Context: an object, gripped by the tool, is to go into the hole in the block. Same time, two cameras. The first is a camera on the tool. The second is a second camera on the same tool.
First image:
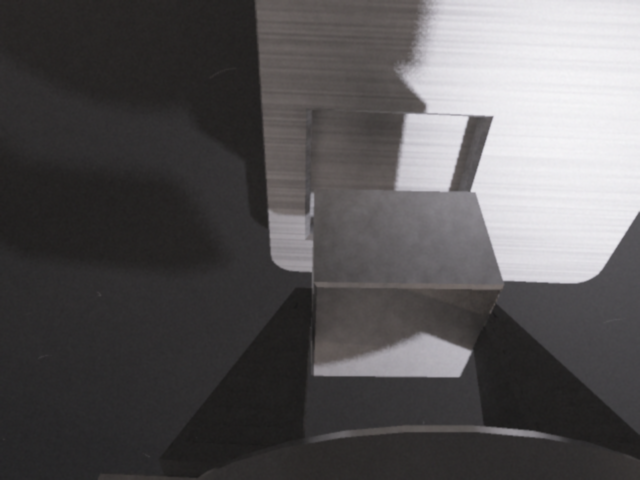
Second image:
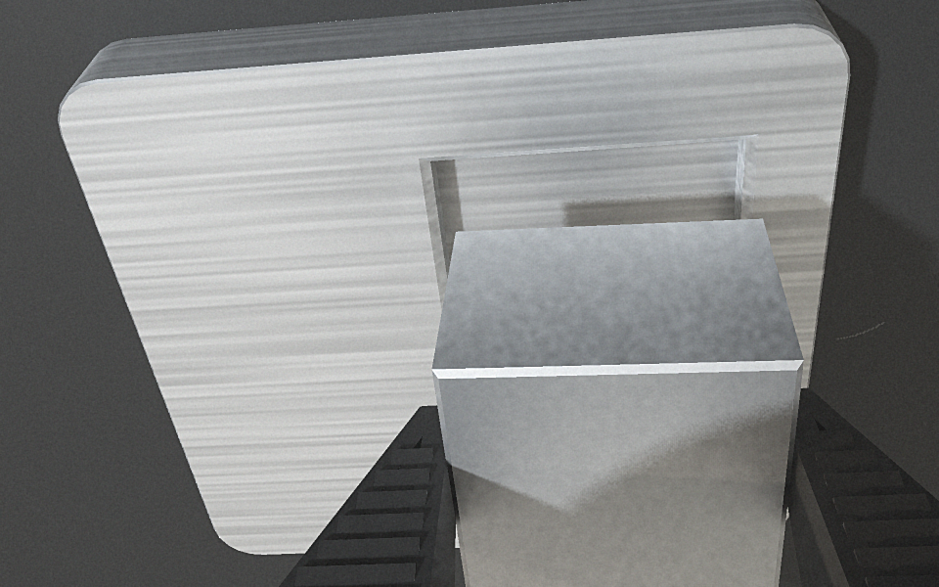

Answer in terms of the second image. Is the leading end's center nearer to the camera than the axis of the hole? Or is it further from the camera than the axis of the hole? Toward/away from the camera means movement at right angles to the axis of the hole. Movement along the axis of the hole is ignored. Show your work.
The second image: leading end at x=609, y=341, hole at x=591, y=281
The first image: leading end at x=385, y=242, hole at x=388, y=185
Let g be the gap along the axis, d the offset away from the second image's camera, and s the offset to the right in the second image
s ≈ 1.6 mm
In the second image it looks 7.8 mm out along the axis: 0.6 g + 0.8 d - 0.01 s = 7.8
In the first image it looks 13.9 mm out along the axis: 0.63 g - 0.77 d - 0.11 s = 13.9
Solving: g = 17.9 mm, d = -3.6 mm
Answer: nearer

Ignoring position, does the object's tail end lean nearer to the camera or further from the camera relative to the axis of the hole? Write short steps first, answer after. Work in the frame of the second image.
Leading end at x=609, y=341
20 mm back along its center line: x=614, y=452
If it were straight, that would be at x=621, y=457
The difference has a component of 5.3 px nearer to the camera
At about 6.22 px/mm, that's 5.3 / 6.22 = 0.9 mm
Its tail end leans asin(0.9 / 20) = 3° that way, so its leading end points further from the camera
Answer: nearer

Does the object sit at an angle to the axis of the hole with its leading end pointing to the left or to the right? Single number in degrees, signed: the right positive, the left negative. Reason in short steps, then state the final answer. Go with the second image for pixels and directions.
Leading end at x=609, y=341
20 mm back along its center line: x=614, y=452
If it were straight, that would be at x=621, y=457
The difference has a component of 6.6 px to the left
At about 9.02 px/mm, that's 6.6 / 9.02 = 0.7 mm
Its tail end leans asin(0.7 / 20) = 2° that way, so its leading end points to the right
Answer: 2

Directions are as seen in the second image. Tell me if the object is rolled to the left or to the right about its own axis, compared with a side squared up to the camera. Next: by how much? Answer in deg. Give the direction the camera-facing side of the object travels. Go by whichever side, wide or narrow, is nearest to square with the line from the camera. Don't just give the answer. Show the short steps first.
Across its leading end, its midline runs from x=476, y=345 to x=747, y=337
Square to the camera, that would run from x=476, y=347 to x=747, y=336
So it's rolled about 1° to the right
Answer: 1 deg right

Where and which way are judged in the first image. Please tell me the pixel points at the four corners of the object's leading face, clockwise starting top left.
x=317, y=189, x=471, y=192, x=440, y=285, x=314, y=284

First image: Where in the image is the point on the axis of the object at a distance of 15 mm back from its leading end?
x=391, y=291

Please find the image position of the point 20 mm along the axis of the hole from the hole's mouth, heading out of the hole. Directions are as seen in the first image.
x=393, y=238

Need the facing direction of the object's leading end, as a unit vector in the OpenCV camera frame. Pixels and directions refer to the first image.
[0.00, -0.74, 0.67]

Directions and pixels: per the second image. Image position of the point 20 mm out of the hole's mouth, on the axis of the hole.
x=599, y=375

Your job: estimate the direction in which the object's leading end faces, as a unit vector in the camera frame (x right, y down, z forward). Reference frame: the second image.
[0.08, -0.58, 0.81]

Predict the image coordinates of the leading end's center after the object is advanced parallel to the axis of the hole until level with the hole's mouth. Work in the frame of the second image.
x=600, y=259

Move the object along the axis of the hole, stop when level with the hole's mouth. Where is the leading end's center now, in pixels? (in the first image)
x=381, y=195
